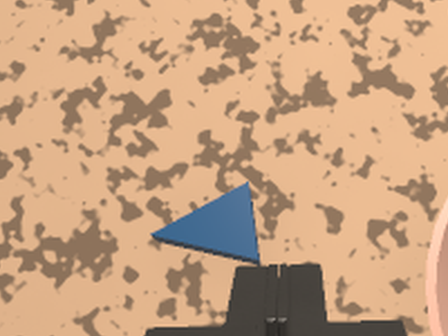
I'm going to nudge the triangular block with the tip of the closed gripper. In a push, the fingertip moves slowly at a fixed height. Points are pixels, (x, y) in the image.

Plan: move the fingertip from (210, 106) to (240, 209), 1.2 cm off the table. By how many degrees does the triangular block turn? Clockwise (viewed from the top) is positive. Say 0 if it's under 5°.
43
